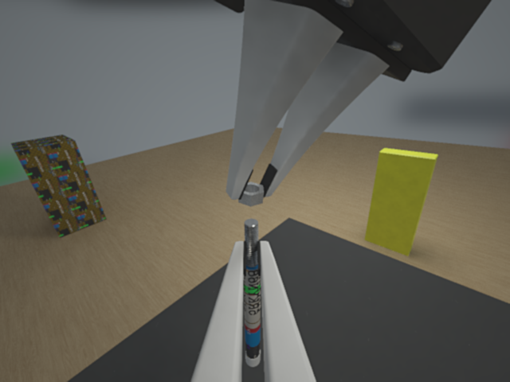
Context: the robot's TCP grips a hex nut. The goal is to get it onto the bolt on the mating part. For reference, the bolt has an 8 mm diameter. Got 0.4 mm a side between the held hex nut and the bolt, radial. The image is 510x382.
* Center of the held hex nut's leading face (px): (250, 199)
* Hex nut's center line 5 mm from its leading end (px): (250, 191)
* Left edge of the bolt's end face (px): (244, 222)
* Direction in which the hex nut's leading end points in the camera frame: [-0.04, 0.87, 0.49]
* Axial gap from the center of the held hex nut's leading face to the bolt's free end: 12.4 mm
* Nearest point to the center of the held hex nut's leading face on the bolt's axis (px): (251, 202)
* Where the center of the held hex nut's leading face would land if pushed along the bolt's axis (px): (250, 219)

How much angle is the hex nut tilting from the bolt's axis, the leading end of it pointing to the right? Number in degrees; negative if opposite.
-3

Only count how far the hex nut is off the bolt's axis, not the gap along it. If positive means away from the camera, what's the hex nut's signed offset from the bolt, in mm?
+3.0 mm

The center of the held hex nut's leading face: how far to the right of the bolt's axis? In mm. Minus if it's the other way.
-0.2
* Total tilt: 5°
